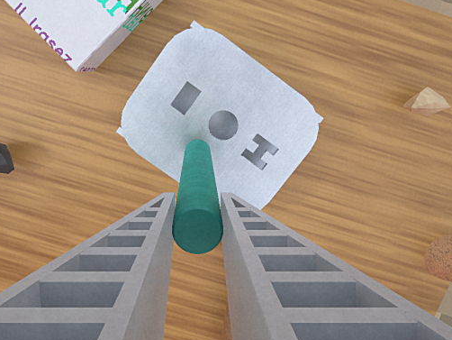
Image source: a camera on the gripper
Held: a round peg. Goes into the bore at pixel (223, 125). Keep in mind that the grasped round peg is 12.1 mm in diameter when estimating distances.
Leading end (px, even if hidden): [197, 151]
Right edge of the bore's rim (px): [238, 125]
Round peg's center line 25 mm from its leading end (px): [197, 166]
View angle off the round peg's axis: 13°
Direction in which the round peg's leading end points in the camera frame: [0.00, -0.16, 0.99]

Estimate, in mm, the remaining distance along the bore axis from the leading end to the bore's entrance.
Unclear from nearly end-on: roughly 0 to 14 mm. A look from the side would settle it.
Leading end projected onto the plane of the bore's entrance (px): [197, 151]

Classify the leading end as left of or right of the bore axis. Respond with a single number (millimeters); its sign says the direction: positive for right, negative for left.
-12.0

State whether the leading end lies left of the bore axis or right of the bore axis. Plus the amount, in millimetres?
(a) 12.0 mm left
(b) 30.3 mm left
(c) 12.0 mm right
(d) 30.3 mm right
a

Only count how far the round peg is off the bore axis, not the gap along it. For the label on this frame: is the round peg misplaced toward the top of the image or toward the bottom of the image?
Bottom

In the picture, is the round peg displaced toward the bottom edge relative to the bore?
Yes
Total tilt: 0°
